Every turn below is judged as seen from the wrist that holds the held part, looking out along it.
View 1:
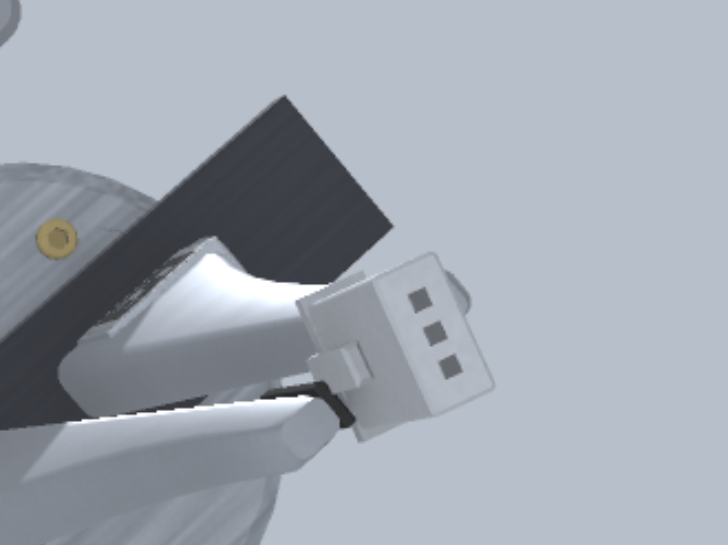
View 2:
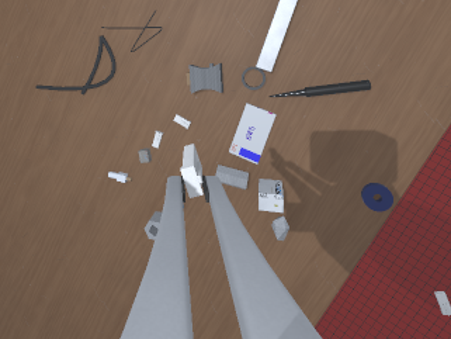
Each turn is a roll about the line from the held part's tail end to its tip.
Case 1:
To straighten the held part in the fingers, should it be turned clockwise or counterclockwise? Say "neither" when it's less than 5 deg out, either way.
Clockwise

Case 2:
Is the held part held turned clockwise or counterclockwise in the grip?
Counterclockwise
